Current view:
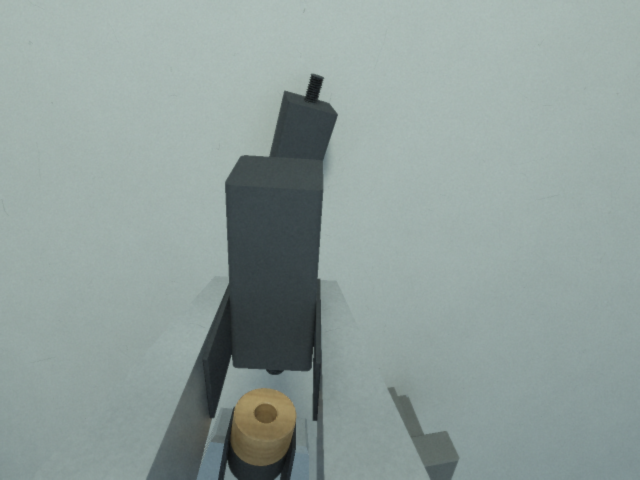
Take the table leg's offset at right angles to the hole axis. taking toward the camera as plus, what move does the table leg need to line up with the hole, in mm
+1 mm
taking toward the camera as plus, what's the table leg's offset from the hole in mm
-1 mm
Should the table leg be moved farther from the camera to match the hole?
No
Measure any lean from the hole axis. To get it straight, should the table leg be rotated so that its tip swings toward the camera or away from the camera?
Toward the camera
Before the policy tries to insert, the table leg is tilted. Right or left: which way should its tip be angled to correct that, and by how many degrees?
Left, 8 degrees
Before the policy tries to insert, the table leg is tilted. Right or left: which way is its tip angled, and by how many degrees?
Right, 8 degrees
